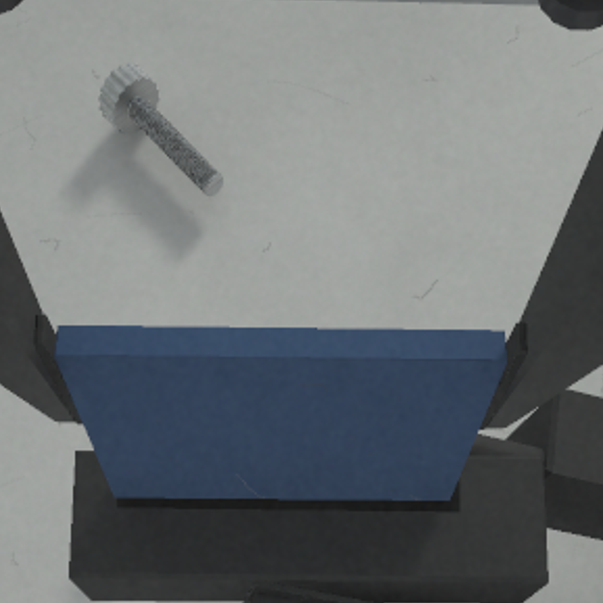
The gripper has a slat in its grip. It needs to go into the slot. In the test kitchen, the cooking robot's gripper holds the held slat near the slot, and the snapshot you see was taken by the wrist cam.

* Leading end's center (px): [282, 487]
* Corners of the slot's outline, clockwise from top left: [118, 469], [459, 474], [460, 512], [116, 507]
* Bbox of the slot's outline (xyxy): [116, 469, 460, 512]
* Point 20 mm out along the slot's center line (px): [290, 446]
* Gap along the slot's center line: 1.6 mm
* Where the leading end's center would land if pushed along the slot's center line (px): [282, 490]
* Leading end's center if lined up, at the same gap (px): [289, 487]
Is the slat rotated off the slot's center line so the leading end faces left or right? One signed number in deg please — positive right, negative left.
+1
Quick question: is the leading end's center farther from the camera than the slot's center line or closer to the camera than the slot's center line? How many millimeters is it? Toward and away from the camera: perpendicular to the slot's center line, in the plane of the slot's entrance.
Farther, 0.1 mm
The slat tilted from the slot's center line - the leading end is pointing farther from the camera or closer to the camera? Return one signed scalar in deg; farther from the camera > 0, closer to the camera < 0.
-7
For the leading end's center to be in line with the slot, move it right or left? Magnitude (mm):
Right, 1.2 mm
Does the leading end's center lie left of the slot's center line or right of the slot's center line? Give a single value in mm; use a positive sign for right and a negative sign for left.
-1.2
